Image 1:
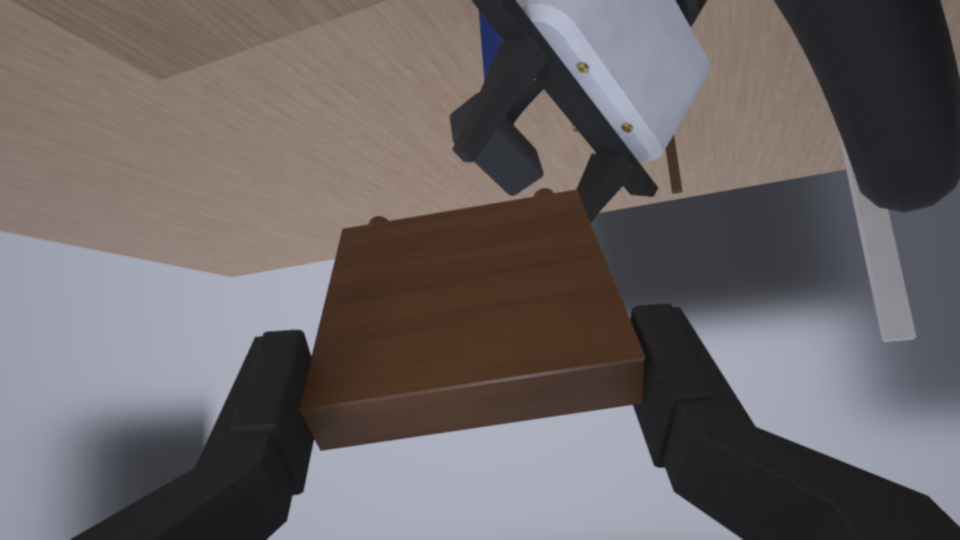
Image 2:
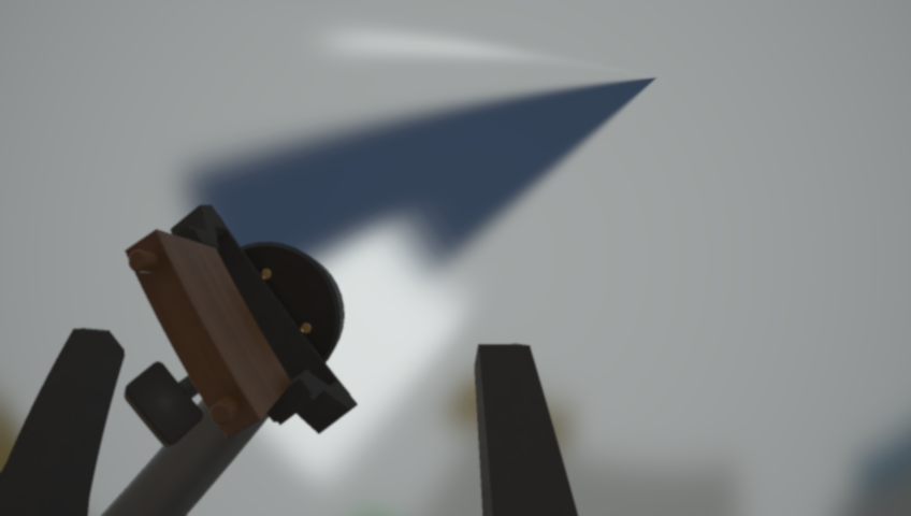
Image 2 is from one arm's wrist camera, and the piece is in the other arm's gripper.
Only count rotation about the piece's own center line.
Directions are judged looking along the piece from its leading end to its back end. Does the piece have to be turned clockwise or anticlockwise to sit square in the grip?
anticlockwise
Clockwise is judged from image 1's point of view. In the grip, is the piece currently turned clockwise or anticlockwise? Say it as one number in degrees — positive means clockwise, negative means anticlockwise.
-7
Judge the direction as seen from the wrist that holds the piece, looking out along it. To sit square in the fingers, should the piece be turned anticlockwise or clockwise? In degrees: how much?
7° clockwise
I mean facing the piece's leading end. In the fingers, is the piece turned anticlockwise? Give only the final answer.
no
